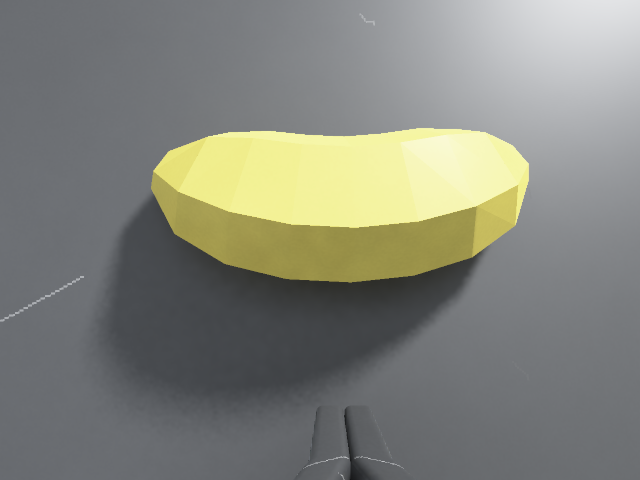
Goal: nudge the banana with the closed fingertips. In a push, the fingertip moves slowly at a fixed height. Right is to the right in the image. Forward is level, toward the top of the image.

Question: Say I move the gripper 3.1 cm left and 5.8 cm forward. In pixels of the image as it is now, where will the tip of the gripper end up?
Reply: (208, 198)

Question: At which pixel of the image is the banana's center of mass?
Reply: (346, 197)

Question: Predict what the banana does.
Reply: It slides, and turns clockwise by about 30° (seen from above).

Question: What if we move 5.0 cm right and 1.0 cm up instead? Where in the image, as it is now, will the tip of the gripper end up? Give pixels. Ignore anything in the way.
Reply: (593, 460)
